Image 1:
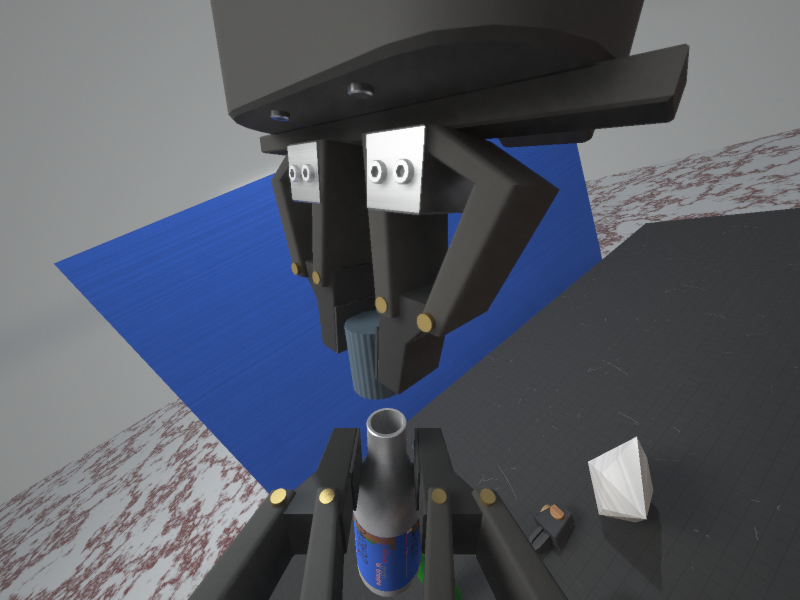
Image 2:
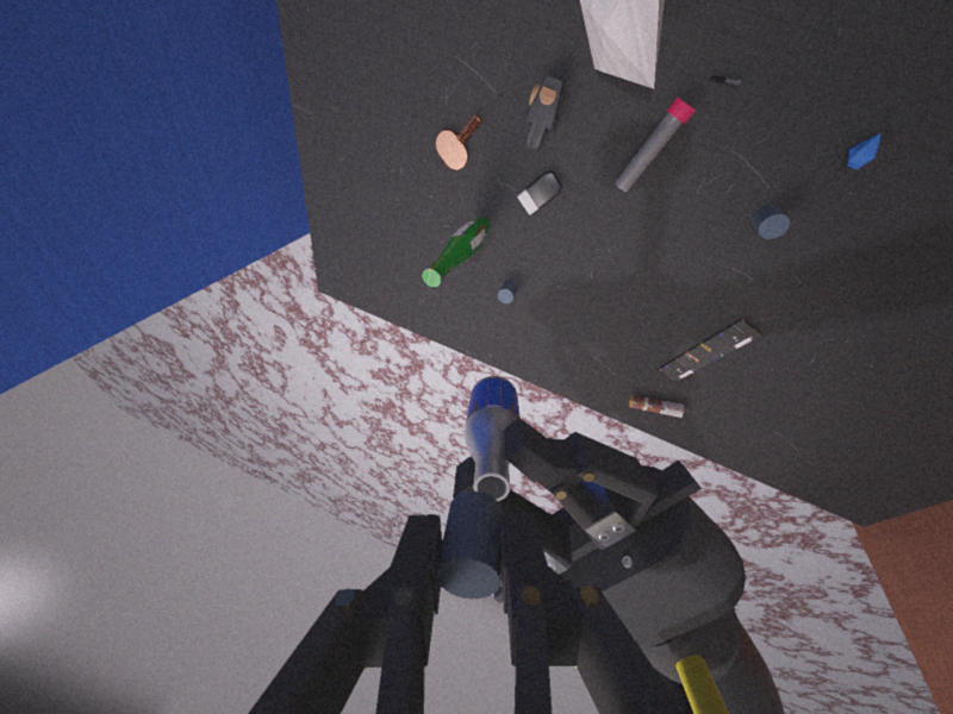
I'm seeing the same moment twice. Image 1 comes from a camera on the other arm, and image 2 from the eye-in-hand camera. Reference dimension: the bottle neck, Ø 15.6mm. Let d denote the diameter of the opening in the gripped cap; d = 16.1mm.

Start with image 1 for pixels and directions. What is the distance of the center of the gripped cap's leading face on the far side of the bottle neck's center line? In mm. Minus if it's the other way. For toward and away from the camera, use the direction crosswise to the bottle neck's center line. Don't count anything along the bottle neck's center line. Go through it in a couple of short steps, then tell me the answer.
Image 1: leading end at (379, 382), bottle neck at (386, 421)
Image 2: leading end at (475, 509), bottle neck at (491, 488)
Let g be the gap along the axis, d the offset away from image 1's camera, and s the offset to the right in image 1
s ≈ -2.3 mm
In image 1 it looks 14.3 mm out along the axis: 0.73 g + 0.68 d + 0.01 s = 14.3
In image 2 it looks 8.1 mm out along the axis: 0.68 g - 0.48 d - 0.55 s = 8.1
Solving: g = 14.2 mm, d = 5.8 mm
Answer: 5.8

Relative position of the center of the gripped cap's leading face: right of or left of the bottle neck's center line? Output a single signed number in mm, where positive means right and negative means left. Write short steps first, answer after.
Leading end at (379, 382), bottle neck at (386, 421)
Gap along the axis ≈ 14.1 mm
Pushed straight on, it lands at (380, 411)
Its miss has a component of 5.9 px left
Scale that way ≈ 2.5 px/mm
Offset = 5.9 / 2.5 = 2.4 mm
Answer: -2.4

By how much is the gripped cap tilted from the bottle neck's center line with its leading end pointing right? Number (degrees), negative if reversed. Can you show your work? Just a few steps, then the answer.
Leading end at (379, 382)
20 mm back along its center line: (374, 336)
If it were straight, that would be at (378, 336)
The difference has a component of 3.7 px left
At about 2.72 px/mm, that's 3.7 / 2.72 = 1.4 mm
Its back end leans asin(1.4 / 20) = 4° that way, so its leading end points right
Answer: 4
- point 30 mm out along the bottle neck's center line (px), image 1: (385, 353)
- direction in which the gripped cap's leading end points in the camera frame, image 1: [0.07, 0.93, 0.35]
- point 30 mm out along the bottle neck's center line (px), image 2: (490, 551)
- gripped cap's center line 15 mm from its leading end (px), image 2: (471, 546)
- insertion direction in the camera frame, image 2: [0.06, -0.37, 0.93]
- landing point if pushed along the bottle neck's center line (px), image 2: (478, 483)

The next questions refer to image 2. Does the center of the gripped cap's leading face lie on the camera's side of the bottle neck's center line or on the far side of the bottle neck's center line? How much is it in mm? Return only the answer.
1.9 mm to the camera's side

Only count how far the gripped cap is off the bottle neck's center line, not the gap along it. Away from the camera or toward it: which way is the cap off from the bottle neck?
toward

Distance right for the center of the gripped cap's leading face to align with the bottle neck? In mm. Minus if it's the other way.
6.0
